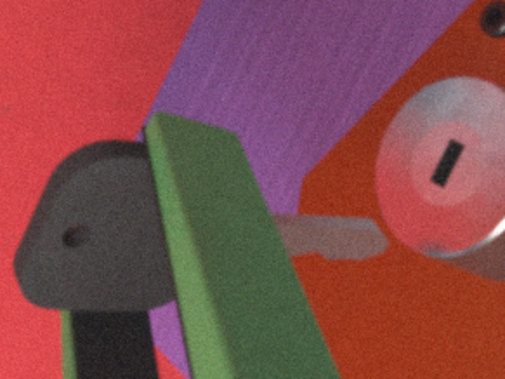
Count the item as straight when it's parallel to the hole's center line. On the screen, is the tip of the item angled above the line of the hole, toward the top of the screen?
Yes
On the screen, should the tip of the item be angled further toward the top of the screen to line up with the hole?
No
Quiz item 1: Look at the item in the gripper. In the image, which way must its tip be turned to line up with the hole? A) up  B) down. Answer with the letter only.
B
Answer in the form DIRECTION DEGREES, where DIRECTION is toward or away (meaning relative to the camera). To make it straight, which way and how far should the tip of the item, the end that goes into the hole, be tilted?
away 3.0
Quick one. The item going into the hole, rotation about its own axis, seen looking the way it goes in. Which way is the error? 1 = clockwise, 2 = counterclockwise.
1
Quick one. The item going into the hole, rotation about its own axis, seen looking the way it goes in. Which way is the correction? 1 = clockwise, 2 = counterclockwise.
2
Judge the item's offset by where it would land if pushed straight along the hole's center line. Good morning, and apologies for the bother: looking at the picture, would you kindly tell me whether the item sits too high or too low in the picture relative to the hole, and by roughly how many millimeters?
Too low, by 13 mm
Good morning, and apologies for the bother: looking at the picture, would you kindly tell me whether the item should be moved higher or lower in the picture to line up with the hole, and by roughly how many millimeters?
Higher, by 13 mm
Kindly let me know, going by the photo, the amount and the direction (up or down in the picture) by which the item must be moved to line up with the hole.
Up, 13 mm
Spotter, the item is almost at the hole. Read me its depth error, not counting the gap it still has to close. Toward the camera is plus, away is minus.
-3 mm
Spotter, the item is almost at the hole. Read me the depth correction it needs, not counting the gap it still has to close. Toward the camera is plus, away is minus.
+3 mm
